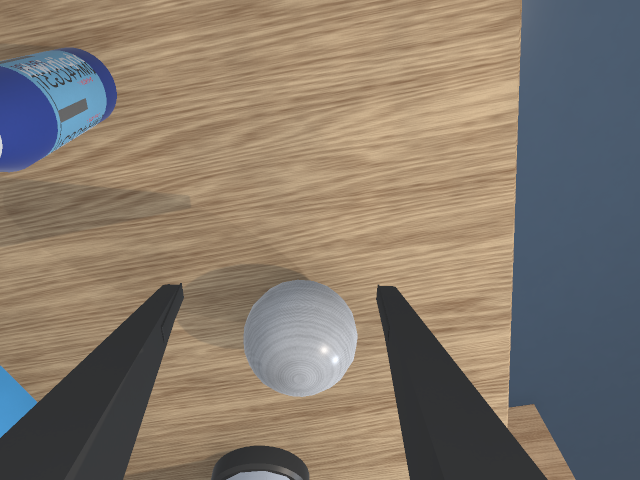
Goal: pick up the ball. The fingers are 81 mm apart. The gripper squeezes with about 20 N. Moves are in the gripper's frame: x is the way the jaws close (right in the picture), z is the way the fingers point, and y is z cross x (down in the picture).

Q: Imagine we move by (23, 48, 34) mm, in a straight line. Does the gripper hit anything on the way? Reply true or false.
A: false

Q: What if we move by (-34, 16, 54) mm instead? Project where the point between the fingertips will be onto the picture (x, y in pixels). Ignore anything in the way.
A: (222, 256)

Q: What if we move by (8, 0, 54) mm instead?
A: (302, 231)
